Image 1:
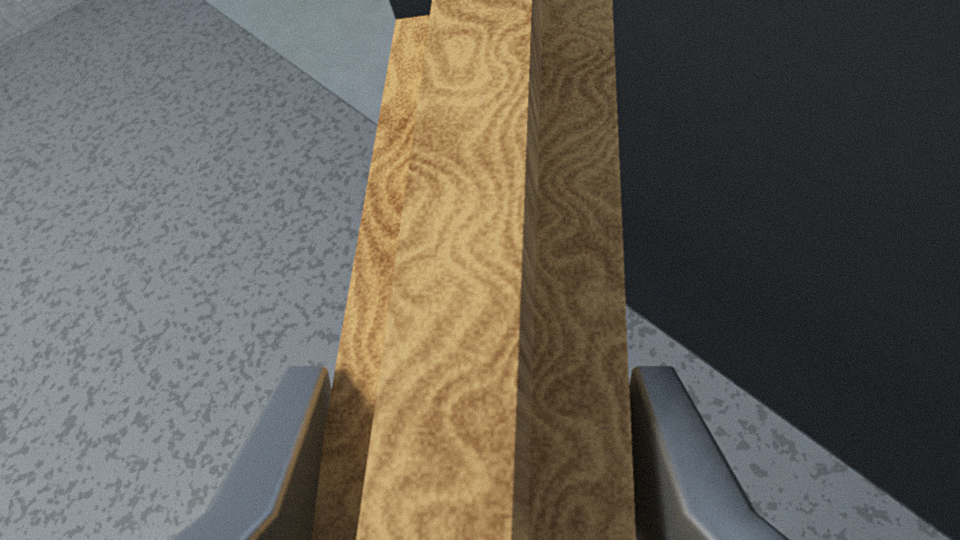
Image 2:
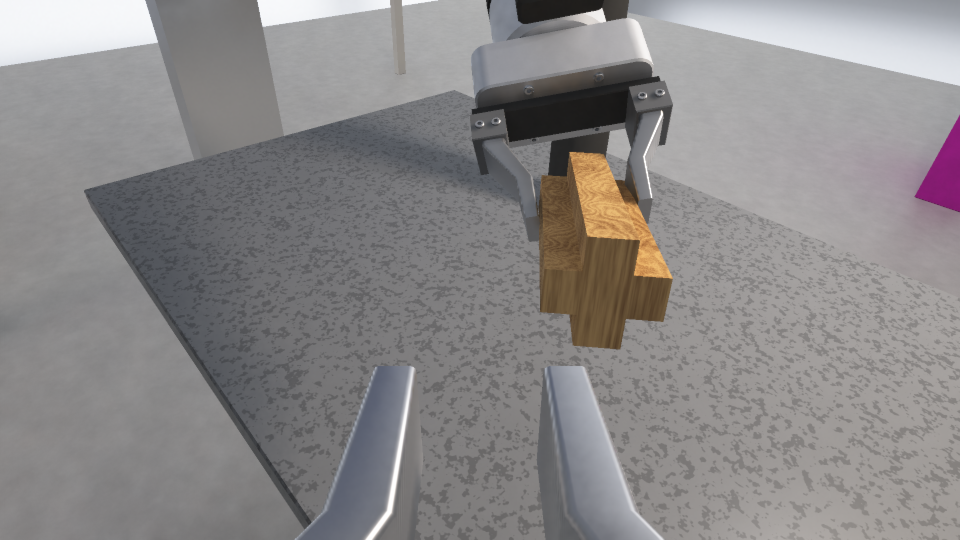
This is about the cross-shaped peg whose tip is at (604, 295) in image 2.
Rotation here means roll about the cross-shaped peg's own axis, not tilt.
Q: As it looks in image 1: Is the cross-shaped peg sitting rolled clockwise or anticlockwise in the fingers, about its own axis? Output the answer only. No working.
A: Anticlockwise
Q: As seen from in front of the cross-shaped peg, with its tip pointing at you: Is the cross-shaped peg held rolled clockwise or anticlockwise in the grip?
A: Clockwise
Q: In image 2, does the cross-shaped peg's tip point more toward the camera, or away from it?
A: Toward
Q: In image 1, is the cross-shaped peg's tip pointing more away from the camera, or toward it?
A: Away
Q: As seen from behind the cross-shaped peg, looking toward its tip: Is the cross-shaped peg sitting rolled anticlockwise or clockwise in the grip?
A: Anticlockwise
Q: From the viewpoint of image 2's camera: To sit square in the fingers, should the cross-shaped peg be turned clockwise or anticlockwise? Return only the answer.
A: Anticlockwise
